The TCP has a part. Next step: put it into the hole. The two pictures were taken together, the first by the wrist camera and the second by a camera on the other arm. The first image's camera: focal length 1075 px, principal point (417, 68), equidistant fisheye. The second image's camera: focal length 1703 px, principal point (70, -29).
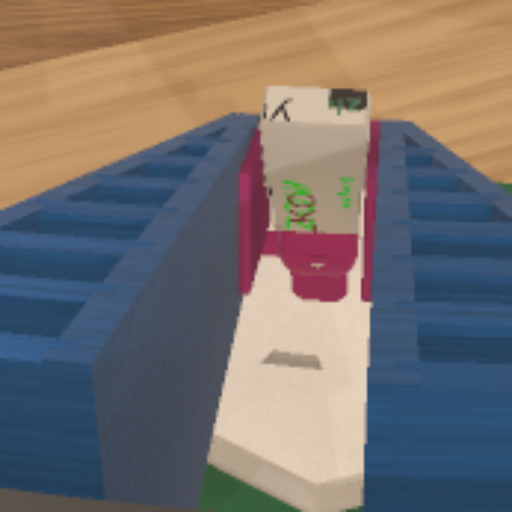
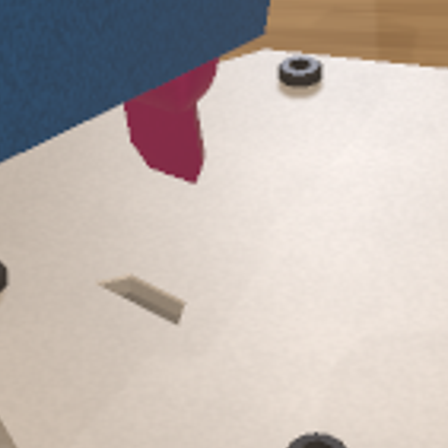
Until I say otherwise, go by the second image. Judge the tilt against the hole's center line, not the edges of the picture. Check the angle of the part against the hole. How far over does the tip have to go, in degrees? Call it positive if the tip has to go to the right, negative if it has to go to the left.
-5°

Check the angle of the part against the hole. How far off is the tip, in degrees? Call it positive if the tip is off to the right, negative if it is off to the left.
+5°

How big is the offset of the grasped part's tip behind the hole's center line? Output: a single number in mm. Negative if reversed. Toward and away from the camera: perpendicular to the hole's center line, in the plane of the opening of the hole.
-2.2

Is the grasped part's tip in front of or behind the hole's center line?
in front
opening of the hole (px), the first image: (292, 358)
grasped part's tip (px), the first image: (320, 298)
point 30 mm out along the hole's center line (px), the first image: (292, 244)
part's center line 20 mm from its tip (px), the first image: (318, 222)
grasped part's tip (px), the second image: (175, 173)
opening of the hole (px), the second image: (146, 295)
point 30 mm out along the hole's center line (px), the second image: (123, 42)
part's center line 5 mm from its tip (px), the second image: (168, 131)
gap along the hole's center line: 16.1 mm
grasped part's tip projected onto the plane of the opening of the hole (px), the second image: (186, 305)
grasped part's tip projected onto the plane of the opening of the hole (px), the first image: (318, 355)

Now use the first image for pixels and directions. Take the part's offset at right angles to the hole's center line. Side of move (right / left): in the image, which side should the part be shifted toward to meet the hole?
Left
